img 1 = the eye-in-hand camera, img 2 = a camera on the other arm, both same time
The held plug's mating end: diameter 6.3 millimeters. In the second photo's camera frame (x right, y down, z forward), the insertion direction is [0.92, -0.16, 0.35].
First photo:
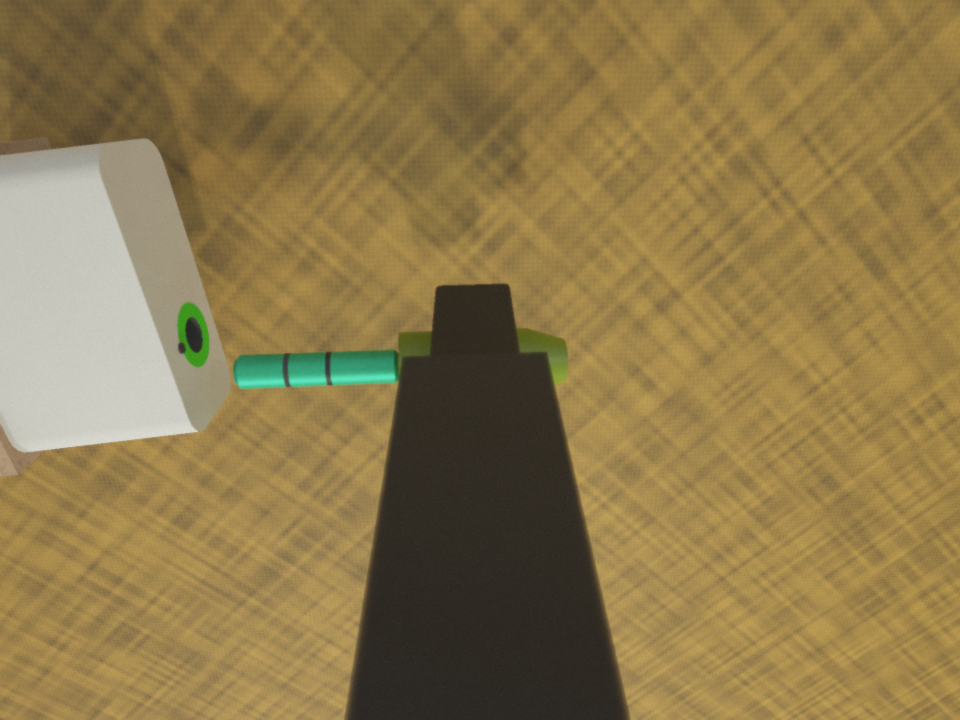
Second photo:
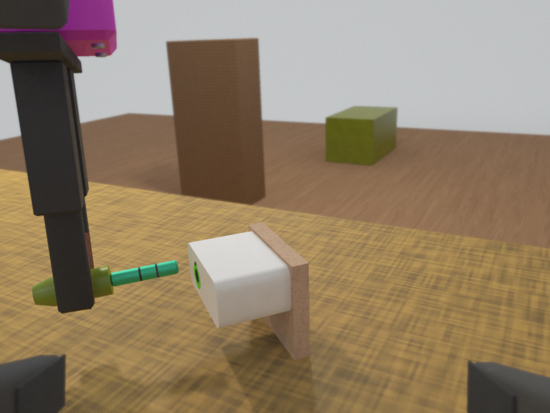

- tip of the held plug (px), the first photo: (236, 372)
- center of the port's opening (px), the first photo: (194, 334)
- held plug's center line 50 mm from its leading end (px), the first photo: (504, 362)
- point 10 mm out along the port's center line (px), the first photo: (247, 328)
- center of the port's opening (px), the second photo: (197, 276)
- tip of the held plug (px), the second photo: (178, 266)
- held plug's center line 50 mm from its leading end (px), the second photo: (63, 289)
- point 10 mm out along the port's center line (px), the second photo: (175, 280)
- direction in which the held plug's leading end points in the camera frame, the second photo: [0.96, -0.17, 0.23]
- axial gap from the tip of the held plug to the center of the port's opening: 6.9 mm
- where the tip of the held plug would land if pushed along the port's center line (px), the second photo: (192, 263)
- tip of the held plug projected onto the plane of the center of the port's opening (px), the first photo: (199, 376)
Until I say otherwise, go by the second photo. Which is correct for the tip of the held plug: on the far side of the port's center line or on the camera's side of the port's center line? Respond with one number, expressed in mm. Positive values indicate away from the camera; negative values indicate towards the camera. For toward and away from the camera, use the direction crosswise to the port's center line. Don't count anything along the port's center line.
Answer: 4.9
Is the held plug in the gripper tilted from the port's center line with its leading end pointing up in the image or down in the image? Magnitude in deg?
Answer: 0 degrees
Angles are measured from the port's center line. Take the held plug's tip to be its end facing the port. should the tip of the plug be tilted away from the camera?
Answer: yes
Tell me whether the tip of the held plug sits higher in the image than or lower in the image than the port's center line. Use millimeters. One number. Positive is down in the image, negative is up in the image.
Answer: -6.0
